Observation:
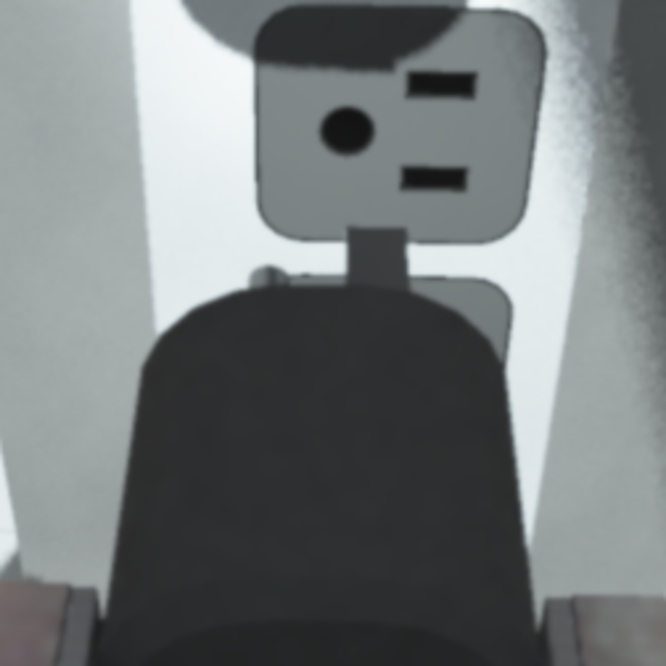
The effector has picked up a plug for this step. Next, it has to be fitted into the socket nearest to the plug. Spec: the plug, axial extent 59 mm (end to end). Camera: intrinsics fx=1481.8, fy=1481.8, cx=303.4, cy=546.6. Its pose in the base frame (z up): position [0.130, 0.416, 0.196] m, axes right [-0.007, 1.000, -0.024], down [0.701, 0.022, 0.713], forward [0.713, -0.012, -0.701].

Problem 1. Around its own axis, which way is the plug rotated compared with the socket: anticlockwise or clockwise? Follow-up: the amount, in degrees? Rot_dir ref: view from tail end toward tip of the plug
0.0°
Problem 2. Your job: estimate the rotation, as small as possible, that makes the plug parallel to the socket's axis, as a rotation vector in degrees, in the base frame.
[0, -1, 0]
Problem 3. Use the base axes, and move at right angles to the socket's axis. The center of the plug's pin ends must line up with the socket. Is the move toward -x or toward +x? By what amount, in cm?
+x, 0.14 cm
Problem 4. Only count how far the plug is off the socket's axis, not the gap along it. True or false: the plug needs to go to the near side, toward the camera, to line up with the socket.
False
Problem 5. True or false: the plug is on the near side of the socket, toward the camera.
True
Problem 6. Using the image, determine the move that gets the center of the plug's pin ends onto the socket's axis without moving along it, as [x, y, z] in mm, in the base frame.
[1.4, 8.1, 0.0]
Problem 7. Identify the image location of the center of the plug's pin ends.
[325, 281]
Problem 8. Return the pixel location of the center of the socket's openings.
[395, 132]
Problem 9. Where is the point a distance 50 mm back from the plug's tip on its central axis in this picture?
[319, 643]
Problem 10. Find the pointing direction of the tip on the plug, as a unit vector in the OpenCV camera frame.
[0.02, -0.72, 0.69]
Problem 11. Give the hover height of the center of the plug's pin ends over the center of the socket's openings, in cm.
3.31 cm
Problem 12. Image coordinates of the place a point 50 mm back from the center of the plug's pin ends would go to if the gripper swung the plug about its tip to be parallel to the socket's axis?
[316, 639]
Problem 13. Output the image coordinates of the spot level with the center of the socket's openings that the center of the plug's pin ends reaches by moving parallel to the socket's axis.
[328, 121]
